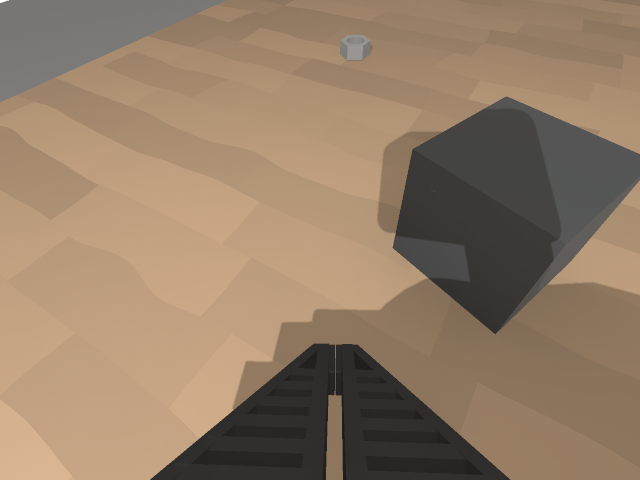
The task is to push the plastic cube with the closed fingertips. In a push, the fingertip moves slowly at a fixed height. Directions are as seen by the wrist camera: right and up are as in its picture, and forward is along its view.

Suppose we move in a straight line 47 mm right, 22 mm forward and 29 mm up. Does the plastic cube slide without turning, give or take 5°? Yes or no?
Yes

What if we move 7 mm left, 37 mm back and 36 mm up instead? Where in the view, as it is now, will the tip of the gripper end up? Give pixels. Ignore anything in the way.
(305, 234)

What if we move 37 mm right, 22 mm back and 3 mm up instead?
(495, 372)

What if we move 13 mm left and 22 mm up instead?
(290, 280)

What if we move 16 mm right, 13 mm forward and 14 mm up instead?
(380, 300)

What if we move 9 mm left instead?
(304, 354)
